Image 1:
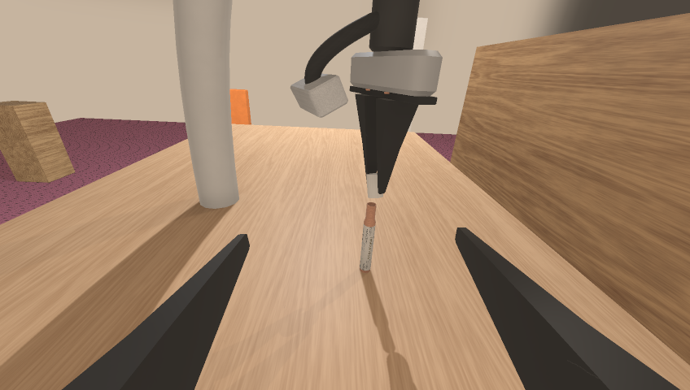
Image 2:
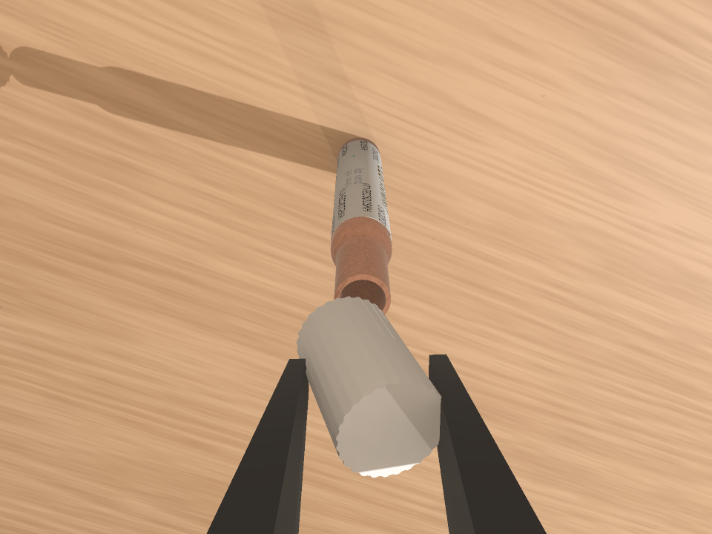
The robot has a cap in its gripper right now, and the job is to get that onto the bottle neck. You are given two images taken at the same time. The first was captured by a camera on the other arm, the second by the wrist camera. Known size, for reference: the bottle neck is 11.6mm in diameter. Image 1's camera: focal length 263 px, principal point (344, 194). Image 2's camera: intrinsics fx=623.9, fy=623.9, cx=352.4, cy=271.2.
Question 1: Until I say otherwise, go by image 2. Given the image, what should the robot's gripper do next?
Swing the cap's tail end 17° left, pivoting on its leading end. Move the cap 3.8 mm right and 1.9 mm toward the camera. Then slide it straight on.
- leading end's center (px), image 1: (375, 196)
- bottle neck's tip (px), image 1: (371, 204)
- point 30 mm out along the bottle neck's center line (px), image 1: (374, 181)
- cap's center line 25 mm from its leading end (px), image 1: (374, 175)
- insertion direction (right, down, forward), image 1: [-0.05, 0.90, 0.43]
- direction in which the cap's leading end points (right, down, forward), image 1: [0.08, 0.98, 0.17]
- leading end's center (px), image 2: (343, 338)
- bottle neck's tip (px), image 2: (362, 300)
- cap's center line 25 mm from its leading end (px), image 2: (388, 422)
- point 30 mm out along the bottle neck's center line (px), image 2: (364, 392)
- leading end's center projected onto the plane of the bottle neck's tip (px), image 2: (344, 308)
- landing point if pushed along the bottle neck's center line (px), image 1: (374, 205)
